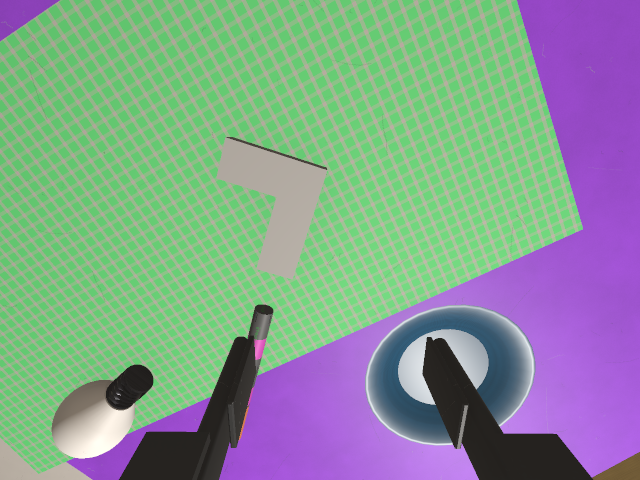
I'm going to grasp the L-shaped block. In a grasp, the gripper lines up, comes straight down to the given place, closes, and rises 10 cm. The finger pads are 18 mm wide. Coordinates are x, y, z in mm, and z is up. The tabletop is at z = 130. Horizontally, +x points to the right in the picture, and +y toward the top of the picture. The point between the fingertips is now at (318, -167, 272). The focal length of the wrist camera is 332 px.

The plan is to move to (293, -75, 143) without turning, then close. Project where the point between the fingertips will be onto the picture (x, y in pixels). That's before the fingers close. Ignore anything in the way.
(293, 123)

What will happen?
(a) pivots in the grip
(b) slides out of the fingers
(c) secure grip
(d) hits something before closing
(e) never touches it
e
